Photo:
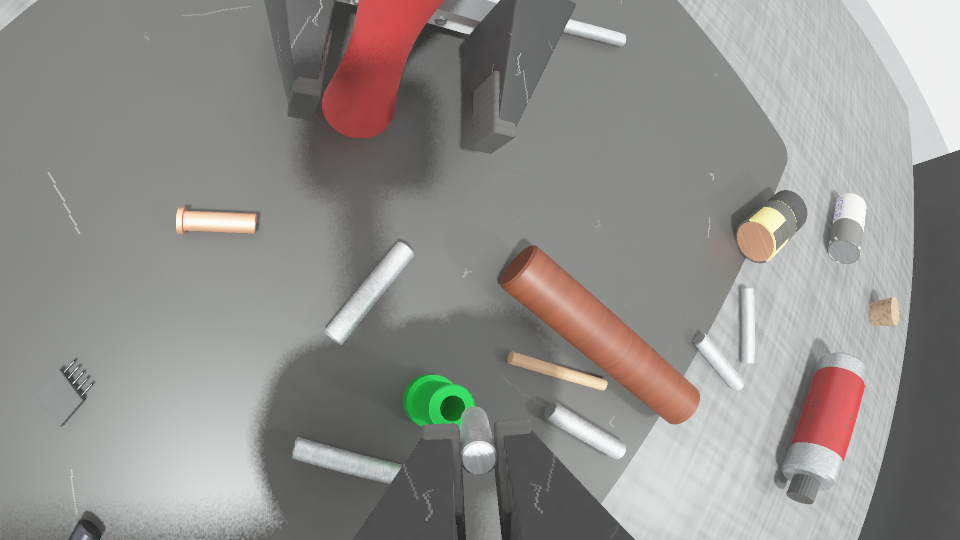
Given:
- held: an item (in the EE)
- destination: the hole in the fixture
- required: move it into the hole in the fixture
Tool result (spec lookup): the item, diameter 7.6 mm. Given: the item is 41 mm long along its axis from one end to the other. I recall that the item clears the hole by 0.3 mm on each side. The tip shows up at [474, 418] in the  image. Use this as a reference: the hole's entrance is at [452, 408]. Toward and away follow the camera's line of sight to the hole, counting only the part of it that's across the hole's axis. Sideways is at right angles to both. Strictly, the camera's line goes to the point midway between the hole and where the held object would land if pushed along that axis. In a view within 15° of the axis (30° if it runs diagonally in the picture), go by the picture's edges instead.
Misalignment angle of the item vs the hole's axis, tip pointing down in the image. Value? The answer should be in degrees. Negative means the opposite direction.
-11
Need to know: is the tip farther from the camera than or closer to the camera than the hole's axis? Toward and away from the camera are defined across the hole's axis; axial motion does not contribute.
Farther
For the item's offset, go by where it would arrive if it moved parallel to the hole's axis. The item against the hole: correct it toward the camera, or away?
toward the camera
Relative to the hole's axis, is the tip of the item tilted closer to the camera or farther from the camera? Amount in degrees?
18° farther
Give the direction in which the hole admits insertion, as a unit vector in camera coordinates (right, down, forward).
[-0.38, 0.16, 0.91]
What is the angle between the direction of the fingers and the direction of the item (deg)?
36
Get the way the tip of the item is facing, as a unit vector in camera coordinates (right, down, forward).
[-0.04, 0.10, 0.99]
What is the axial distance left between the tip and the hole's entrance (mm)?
11
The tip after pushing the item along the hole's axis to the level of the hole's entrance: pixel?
[461, 414]
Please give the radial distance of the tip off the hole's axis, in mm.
3
